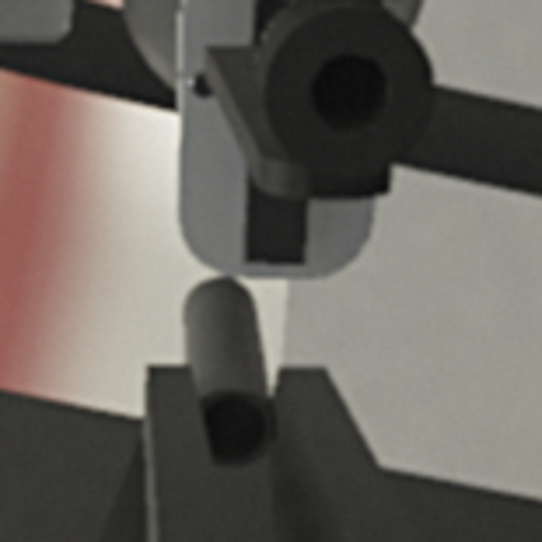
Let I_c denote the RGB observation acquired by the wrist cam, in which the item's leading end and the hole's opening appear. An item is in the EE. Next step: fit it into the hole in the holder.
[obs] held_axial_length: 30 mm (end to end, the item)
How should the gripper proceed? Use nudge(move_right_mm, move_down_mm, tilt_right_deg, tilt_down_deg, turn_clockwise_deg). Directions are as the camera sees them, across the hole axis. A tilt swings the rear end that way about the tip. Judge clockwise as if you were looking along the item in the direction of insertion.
nudge(13.9, -21.3, -1, -5, 0)
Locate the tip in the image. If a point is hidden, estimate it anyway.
(219, 311)
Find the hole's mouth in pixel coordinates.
(349, 93)
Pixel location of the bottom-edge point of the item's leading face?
(219, 346)
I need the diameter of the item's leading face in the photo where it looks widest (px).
76 px
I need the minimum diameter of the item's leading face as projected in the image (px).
70 px
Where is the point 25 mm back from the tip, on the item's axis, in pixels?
(229, 407)
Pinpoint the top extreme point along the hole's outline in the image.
(351, 54)
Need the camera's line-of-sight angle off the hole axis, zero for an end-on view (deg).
10°
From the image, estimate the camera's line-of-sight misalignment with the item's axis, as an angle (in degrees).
21°
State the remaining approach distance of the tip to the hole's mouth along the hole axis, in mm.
Hard to tell when looking along the axis: about 0 to 17 mm. A side view would help.
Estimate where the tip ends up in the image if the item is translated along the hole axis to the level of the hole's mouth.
(218, 282)
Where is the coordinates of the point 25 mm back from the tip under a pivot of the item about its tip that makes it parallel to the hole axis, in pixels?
(223, 385)
